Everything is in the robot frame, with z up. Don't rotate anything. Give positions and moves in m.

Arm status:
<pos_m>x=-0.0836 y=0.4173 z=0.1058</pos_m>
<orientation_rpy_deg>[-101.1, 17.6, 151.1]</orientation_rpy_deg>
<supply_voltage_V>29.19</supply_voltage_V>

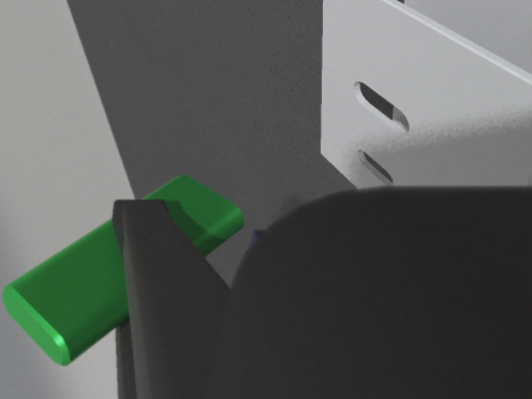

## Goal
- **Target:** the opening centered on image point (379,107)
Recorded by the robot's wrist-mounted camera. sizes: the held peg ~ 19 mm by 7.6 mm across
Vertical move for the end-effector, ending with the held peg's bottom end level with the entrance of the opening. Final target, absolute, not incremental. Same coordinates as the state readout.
x=-0.0836 y=0.4173 z=0.0497

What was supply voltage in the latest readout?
29.19 V
